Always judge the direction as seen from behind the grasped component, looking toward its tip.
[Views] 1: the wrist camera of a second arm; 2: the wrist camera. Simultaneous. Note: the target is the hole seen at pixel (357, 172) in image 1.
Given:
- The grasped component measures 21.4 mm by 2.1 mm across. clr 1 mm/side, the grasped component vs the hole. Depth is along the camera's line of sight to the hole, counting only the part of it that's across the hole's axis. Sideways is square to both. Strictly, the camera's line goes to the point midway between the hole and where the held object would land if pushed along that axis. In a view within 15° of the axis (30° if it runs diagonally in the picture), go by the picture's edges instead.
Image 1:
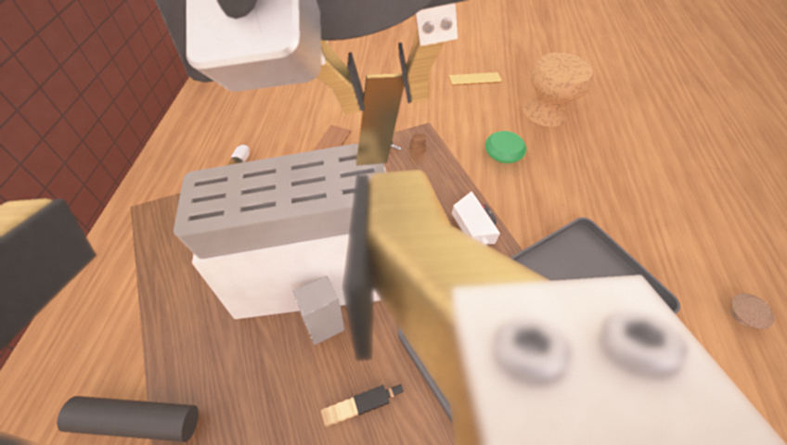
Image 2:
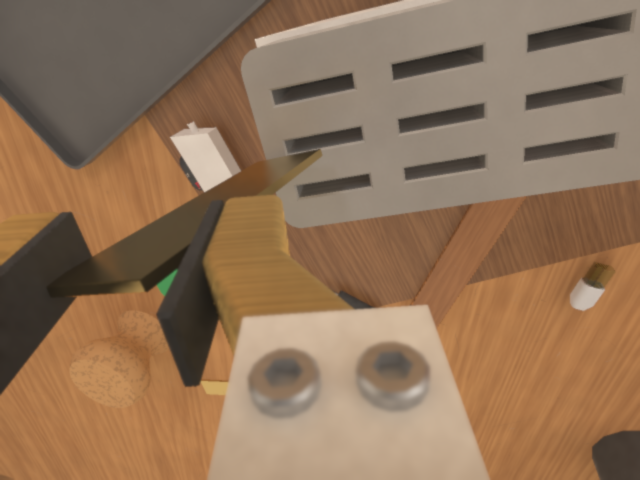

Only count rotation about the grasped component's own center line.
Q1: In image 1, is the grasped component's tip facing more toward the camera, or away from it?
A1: Away
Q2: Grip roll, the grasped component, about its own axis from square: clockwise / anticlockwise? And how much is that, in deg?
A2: Anticlockwise, 11°
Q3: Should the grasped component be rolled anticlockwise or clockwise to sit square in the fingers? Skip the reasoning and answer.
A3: Clockwise
